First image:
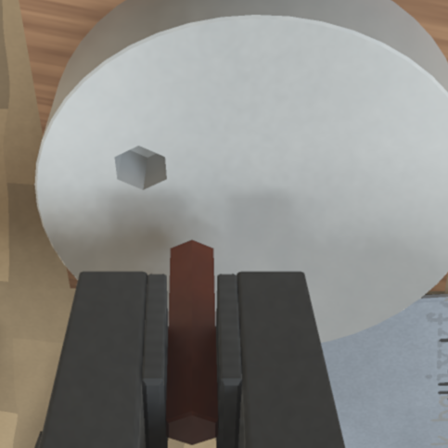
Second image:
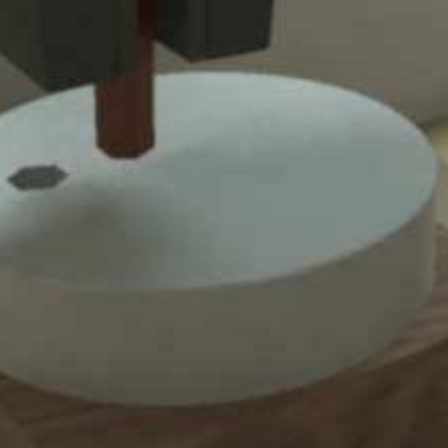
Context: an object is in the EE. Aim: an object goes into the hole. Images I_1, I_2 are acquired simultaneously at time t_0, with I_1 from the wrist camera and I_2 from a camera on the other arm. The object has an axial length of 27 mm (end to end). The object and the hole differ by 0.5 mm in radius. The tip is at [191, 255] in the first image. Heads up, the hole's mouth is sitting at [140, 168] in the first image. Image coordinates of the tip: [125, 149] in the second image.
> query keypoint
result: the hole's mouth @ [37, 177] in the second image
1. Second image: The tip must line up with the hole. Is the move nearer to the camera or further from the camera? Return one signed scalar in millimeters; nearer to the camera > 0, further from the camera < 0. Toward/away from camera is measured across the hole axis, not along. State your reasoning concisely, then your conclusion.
The second image: tip at [125, 149], hole at [37, 177]
The first image: tip at [191, 255], hole at [140, 168]
Let g be the gap along the axis, d the offset away from the second image's camera, and s the offset to the right in the second image
s ≈ 11.0 mm
In the second image it looks 2.1 mm out along the axis: 0.91 g + 0.42 d - 0.01 s = 2.1
In the first image it looks 11.1 mm out along the axis: 0.65 g - 0.73 d + 0.19 s = 11.1
Solving: g = 5.8 mm, d = -7.2 mm
Final answer: -7.2
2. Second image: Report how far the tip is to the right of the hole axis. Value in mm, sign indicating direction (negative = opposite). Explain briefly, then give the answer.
Tip at [125, 149], hole at [37, 177]
Gap along the axis ≈ 5.8 mm
Pushed straight in, it lands at [129, 193]
Its miss has a component of 89.6 px to the right
Scale that way ≈ 8.15 px/mm
Offset = 89.6 / 8.15 = 11.0 mm
Final answer: 11.0
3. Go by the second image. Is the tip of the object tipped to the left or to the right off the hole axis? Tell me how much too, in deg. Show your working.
Tip at [125, 149]
10 mm back along its center line: [123, 70]
If it were straight, that would be at [118, 70]
The difference has a component of 5.1 px to the right
At about 8.67 px/mm, that's 5.1 / 8.67 = 0.6 mm
Its back end leans asin(0.6 / 10) = 3° that way, so its tip points to the left
Final answer: left, 3 deg
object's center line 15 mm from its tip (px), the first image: [191, 343]
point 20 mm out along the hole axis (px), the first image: [125, 275]
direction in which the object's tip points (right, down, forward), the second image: [0.02, 0.89, 0.47]
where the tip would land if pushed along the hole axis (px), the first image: [193, 226]
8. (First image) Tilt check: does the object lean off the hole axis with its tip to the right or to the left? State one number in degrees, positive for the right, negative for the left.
-3
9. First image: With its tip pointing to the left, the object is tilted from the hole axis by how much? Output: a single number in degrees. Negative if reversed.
3
